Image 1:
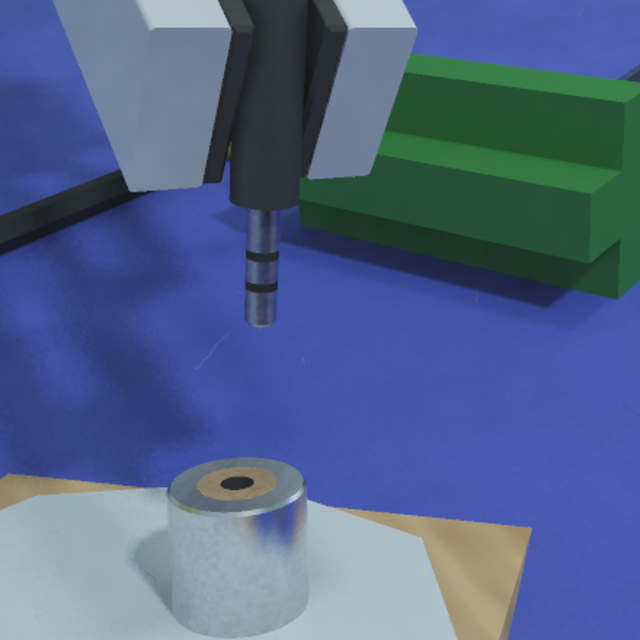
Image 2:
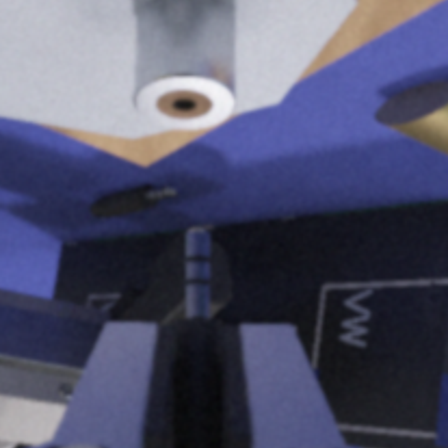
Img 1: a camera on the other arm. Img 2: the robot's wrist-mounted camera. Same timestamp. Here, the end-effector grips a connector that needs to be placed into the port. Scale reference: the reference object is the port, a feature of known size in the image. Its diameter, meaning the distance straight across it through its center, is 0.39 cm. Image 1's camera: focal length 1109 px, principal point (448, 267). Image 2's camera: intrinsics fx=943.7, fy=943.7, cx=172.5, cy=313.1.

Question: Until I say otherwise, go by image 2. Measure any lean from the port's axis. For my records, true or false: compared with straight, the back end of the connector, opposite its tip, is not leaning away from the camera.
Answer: False

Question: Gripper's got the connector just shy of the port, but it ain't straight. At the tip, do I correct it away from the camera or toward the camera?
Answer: Away

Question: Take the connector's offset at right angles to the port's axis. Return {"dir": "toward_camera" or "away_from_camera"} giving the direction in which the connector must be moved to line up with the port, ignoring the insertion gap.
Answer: {"dir": "toward_camera"}
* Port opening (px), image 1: (237, 483)
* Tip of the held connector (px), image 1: (260, 323)
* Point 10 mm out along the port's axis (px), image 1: (234, 401)
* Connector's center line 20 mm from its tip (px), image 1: (266, 144)
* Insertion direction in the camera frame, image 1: [-0.01, 0.97, 0.23]
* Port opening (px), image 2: (184, 104)
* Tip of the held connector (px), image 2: (197, 230)
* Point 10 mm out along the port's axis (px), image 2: (183, 162)
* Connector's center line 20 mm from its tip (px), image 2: (197, 362)
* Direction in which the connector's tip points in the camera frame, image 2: [0.00, -0.98, 0.19]
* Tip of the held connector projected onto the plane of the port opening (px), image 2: (198, 115)
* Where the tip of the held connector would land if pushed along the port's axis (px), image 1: (265, 490)

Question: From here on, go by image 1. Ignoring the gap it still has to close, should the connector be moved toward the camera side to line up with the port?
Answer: No

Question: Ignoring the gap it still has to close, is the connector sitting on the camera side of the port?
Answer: Yes

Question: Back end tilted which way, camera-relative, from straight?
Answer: Toward the camera.

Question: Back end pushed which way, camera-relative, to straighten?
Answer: Away from the camera.
